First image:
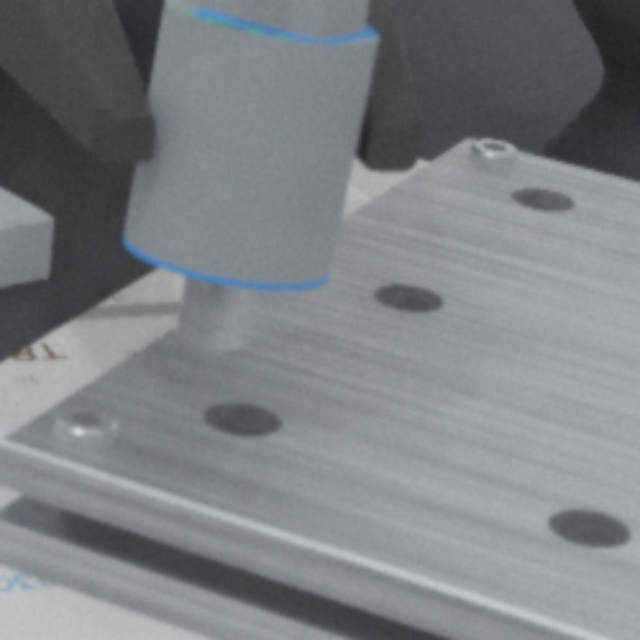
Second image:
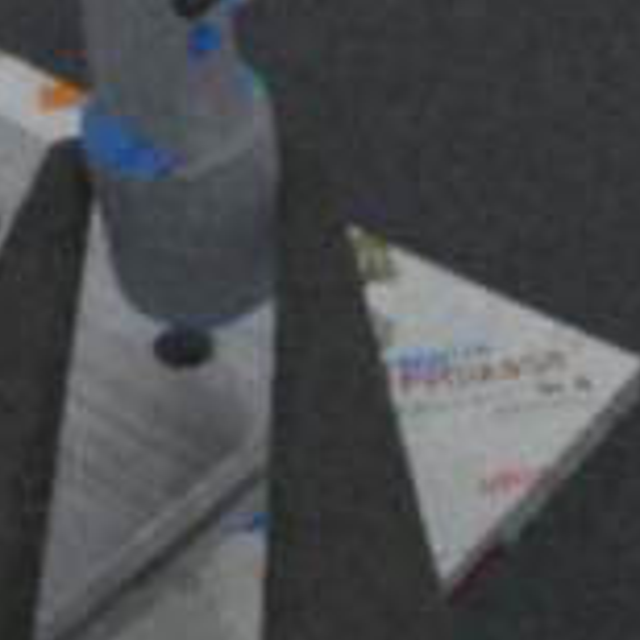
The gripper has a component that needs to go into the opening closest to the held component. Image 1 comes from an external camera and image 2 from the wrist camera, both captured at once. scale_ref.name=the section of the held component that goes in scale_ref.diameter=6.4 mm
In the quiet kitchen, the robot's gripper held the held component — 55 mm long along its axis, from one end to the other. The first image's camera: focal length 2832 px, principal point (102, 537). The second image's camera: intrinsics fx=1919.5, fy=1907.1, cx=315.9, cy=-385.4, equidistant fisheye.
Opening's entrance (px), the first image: (242, 419)
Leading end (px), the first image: (211, 339)
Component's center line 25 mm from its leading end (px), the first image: (265, 51)
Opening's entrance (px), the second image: (184, 347)
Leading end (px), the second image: (212, 310)
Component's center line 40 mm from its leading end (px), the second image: (154, 14)
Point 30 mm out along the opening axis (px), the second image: (170, 124)
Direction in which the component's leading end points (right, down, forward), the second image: [0.10, 0.88, 0.46]
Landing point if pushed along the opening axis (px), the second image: (214, 357)
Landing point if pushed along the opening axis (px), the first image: (202, 411)
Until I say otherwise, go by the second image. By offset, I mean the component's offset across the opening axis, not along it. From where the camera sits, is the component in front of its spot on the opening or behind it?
in front
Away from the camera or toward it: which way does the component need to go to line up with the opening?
away
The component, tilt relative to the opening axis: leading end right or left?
Right
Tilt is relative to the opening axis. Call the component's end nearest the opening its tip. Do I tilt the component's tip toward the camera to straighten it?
Yes.
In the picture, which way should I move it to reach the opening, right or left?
left
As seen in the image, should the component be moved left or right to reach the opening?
Left
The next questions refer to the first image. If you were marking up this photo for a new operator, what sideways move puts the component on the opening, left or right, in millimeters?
Right, 3.5 mm
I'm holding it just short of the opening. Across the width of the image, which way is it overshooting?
To the left.
